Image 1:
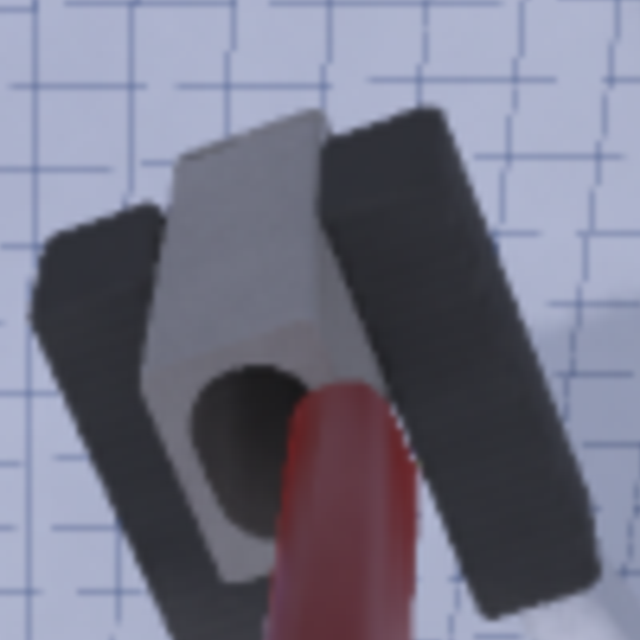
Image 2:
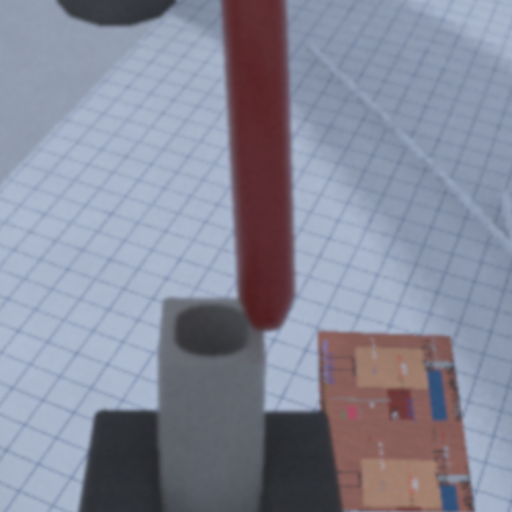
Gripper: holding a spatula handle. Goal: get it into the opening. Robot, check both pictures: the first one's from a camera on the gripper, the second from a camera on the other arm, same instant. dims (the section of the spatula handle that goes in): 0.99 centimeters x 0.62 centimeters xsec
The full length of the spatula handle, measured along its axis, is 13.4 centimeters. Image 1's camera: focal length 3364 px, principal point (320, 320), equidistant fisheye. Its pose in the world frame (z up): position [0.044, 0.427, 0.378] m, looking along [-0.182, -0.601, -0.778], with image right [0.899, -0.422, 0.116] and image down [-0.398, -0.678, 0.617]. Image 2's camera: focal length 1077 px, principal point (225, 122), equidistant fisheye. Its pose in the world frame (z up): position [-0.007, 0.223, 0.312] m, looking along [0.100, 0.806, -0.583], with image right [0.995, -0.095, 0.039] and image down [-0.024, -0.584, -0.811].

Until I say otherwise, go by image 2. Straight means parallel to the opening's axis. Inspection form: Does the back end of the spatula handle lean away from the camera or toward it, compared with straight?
The back end leans 4° toward the camera.
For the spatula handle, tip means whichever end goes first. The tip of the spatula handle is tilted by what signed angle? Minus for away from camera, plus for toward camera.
-4°
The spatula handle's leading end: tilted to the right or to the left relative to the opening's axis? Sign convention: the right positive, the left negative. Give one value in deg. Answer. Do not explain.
4
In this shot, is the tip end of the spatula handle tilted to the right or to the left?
It's tilted to the right.
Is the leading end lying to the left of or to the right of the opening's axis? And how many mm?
right, 5.9 mm
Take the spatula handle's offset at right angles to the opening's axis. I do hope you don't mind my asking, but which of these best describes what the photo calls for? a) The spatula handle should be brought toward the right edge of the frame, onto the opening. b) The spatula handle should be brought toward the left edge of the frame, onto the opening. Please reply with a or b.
b
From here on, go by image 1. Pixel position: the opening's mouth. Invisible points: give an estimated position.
(268, 454)
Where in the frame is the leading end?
(359, 422)
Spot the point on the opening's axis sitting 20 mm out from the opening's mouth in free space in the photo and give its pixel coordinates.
(258, 609)
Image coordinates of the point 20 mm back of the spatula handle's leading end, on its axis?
(342, 602)
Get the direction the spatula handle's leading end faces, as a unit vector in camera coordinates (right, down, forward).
[0.05, -0.45, 0.89]
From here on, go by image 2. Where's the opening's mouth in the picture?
(211, 329)
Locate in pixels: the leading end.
(267, 316)
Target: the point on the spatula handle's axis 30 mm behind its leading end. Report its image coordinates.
(255, 52)
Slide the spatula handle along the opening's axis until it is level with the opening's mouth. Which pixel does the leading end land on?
(266, 326)
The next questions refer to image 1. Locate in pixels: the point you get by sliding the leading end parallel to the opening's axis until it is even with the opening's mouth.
(359, 414)
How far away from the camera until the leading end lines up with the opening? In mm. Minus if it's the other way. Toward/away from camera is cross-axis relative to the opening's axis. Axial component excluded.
2.8
